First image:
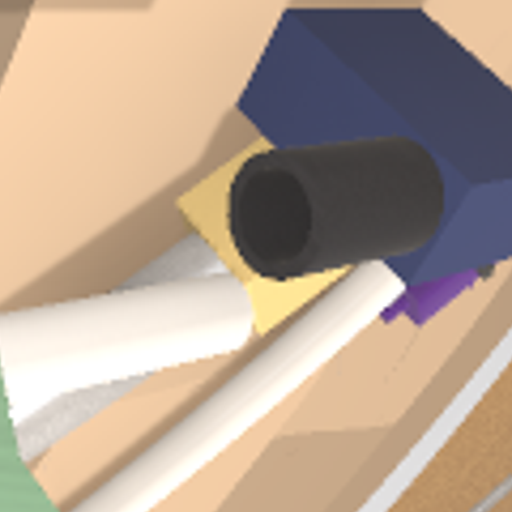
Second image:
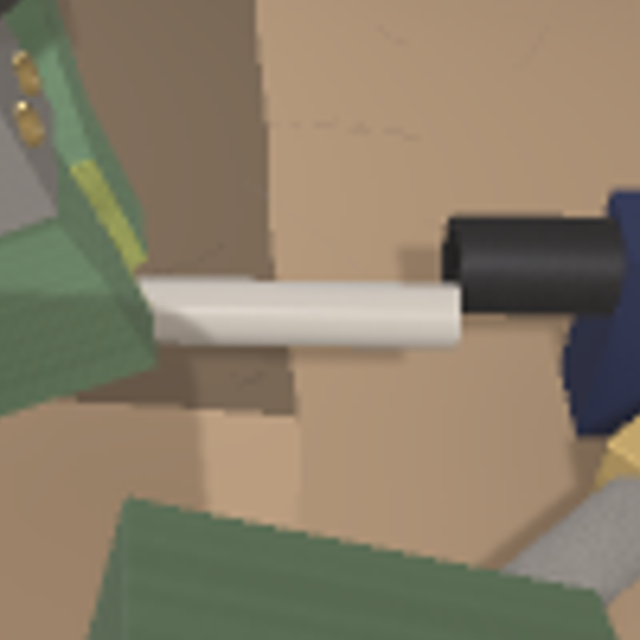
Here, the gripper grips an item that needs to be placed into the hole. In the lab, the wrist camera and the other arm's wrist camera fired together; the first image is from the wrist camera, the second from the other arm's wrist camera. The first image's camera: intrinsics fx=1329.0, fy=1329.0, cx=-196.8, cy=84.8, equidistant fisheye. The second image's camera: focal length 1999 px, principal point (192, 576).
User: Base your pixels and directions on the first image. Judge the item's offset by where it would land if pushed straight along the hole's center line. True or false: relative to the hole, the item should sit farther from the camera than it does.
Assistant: False

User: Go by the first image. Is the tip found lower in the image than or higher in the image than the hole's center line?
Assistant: lower

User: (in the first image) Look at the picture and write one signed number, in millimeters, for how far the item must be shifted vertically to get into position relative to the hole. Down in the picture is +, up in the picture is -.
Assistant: -8.5 mm

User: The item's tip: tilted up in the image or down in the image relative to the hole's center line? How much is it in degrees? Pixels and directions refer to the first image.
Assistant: 0°
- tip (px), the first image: (224, 311)
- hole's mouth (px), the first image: (274, 215)
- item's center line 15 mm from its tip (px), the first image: (117, 335)
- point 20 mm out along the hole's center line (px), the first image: (128, 239)
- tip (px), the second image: (454, 316)
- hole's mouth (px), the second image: (451, 264)
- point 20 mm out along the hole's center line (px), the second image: (300, 261)
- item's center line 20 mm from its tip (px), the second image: (298, 313)
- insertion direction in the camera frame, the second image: [1.00, 0.01, 0.09]
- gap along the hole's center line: 1.4 mm
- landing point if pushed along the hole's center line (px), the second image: (465, 317)
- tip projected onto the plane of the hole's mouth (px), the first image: (233, 309)

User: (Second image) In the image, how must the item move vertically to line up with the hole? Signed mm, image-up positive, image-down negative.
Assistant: +6.7 mm

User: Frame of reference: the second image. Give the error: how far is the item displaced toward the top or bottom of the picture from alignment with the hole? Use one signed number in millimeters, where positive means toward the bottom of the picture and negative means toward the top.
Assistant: +6.7 mm

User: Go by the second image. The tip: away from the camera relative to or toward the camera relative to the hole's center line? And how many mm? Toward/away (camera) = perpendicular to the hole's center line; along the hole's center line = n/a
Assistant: toward, 9.6 mm

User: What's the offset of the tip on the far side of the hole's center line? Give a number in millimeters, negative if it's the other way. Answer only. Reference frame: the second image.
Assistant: -9.6
